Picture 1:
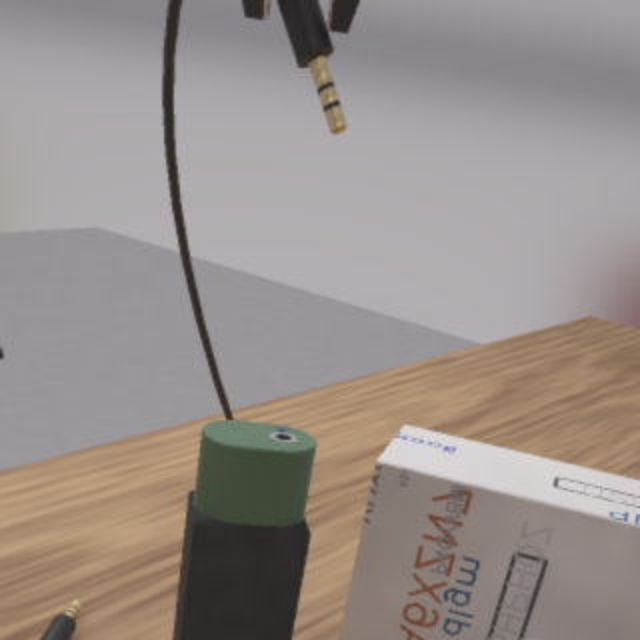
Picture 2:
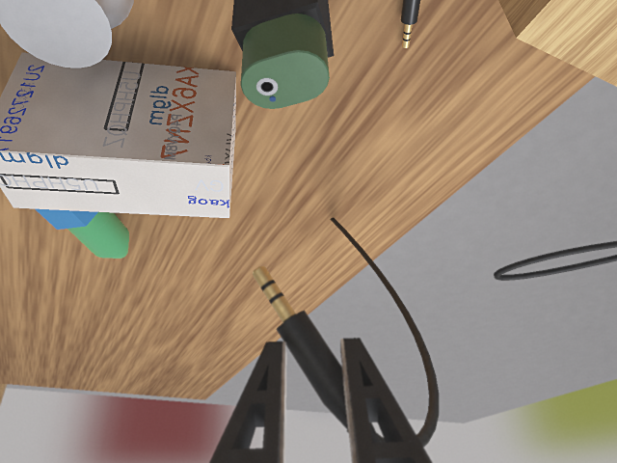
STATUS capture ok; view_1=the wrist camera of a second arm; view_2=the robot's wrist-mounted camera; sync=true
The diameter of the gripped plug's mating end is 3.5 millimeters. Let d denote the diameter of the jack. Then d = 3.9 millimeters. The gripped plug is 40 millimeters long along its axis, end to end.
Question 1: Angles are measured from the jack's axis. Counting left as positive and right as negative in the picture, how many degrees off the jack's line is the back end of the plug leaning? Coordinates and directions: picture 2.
-33°

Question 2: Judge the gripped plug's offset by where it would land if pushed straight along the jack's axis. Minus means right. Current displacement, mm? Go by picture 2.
1.4 mm

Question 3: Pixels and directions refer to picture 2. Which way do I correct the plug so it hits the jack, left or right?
right

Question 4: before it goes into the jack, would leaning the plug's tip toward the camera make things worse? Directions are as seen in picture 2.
yes
